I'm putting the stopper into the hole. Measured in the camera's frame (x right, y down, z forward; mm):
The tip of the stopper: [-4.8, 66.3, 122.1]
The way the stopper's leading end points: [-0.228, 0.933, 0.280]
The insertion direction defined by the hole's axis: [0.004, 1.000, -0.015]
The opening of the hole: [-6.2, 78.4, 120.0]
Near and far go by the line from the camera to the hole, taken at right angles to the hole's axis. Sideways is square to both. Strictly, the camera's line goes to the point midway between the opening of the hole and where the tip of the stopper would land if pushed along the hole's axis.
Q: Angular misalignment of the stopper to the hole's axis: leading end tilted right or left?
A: left
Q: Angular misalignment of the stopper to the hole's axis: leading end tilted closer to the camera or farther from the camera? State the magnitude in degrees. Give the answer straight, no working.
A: farther, 18°
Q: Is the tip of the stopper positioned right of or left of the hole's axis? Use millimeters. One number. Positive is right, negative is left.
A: +1.6
